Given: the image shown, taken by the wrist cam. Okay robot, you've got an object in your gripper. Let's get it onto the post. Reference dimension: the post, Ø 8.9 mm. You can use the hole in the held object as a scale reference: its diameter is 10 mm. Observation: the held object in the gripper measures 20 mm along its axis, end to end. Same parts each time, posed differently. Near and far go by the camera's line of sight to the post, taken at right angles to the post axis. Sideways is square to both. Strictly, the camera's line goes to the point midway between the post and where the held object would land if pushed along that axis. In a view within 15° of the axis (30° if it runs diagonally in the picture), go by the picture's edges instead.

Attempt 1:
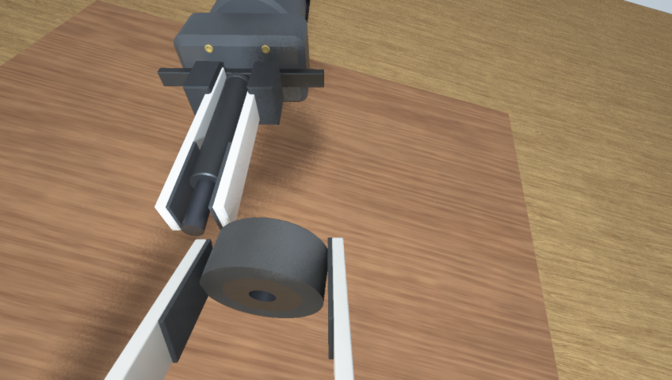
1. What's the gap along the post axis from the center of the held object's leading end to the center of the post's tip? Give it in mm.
7 mm

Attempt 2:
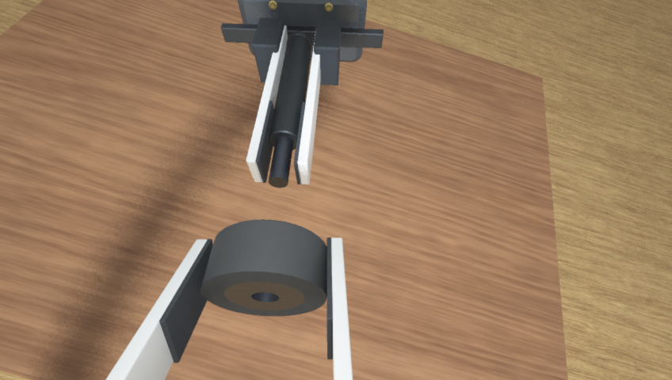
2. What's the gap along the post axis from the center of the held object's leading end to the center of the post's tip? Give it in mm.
32 mm

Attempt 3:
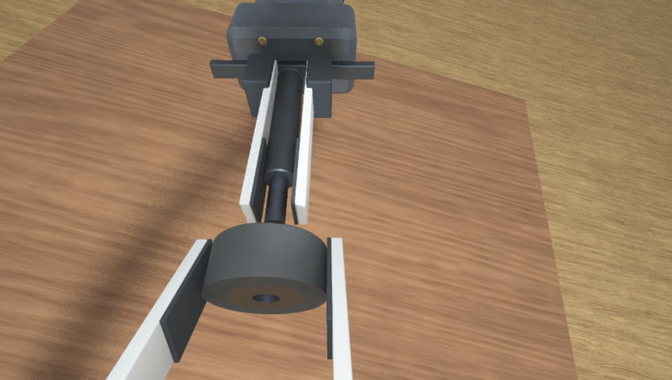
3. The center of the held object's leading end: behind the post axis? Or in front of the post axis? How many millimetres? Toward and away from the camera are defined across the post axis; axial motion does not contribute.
0 mm
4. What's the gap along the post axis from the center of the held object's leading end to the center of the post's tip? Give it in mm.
11 mm

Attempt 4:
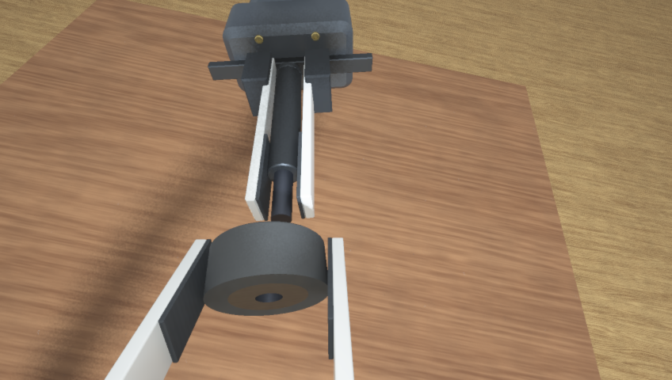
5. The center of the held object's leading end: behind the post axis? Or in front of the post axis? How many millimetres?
2 mm behind
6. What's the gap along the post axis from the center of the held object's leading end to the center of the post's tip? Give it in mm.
13 mm

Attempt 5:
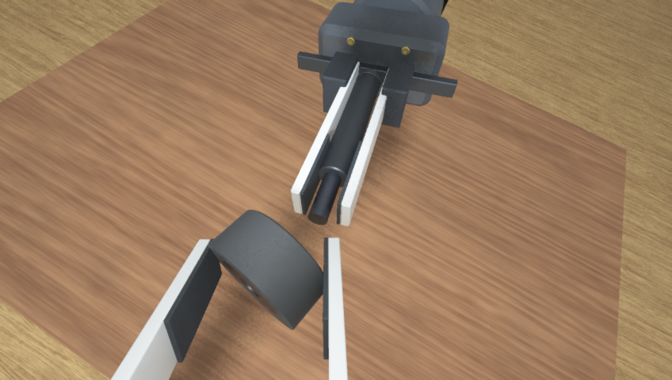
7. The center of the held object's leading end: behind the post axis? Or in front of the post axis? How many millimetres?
1 mm in front
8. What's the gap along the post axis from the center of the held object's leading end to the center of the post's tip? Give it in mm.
18 mm

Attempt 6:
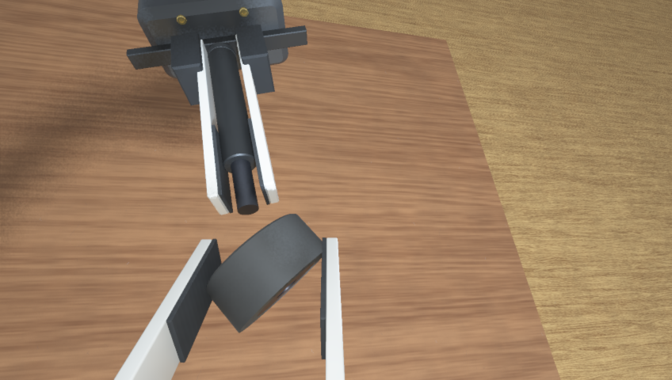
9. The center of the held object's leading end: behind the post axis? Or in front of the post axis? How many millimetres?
0 mm
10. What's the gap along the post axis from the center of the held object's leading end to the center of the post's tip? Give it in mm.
19 mm

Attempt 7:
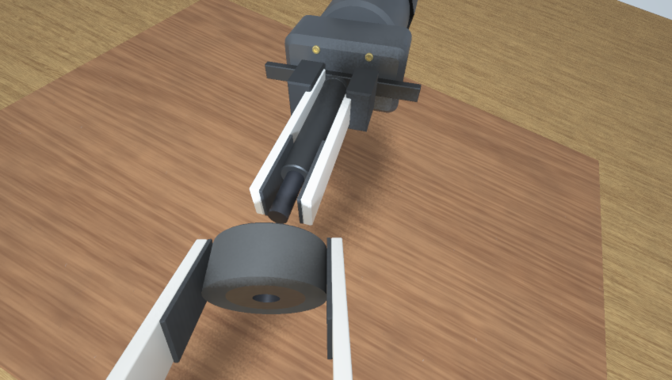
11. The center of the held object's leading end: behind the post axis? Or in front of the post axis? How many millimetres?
2 mm behind
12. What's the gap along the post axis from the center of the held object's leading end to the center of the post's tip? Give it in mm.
14 mm

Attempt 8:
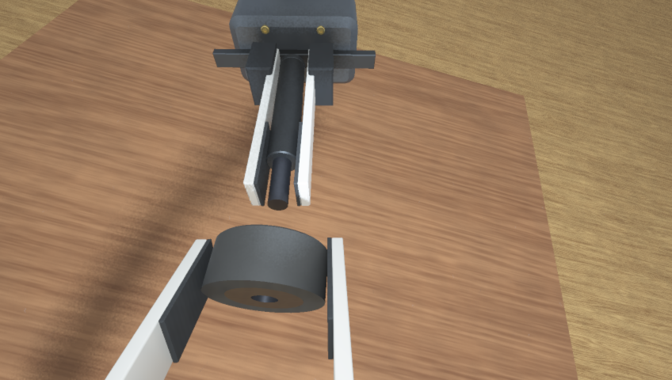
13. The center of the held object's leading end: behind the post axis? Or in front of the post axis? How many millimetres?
2 mm behind
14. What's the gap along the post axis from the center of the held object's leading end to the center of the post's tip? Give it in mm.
20 mm
